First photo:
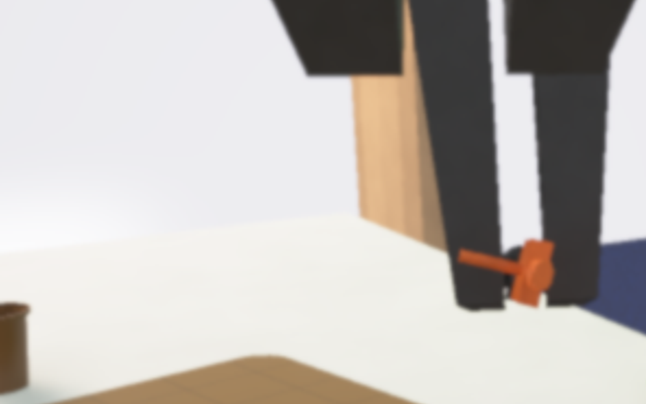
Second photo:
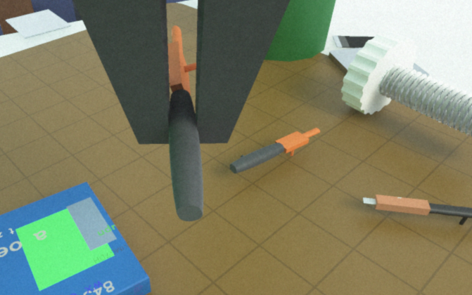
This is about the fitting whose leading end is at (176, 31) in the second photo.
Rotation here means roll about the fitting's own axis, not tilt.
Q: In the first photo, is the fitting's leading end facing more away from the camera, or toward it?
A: toward
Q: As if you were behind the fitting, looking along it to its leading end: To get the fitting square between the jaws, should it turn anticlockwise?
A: no
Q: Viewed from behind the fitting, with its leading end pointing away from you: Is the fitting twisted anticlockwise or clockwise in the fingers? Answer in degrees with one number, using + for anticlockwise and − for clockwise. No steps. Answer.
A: +16
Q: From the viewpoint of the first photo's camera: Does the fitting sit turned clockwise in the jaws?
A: yes
